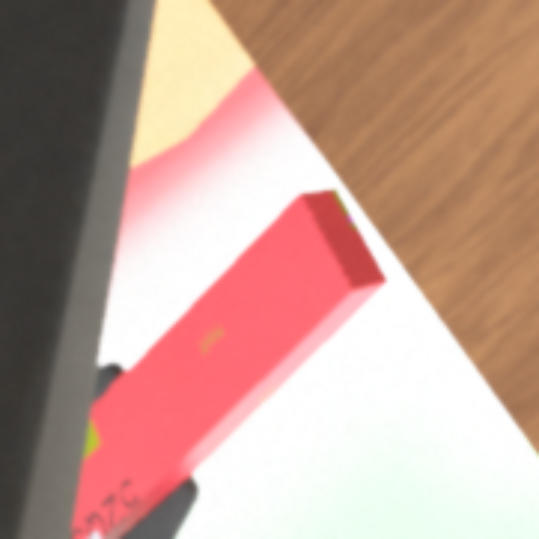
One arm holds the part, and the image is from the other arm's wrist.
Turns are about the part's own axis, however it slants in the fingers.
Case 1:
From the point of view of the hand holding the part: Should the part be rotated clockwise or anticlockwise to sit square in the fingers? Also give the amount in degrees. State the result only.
14 deg clockwise
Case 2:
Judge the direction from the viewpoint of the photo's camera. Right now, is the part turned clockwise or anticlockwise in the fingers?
Clockwise
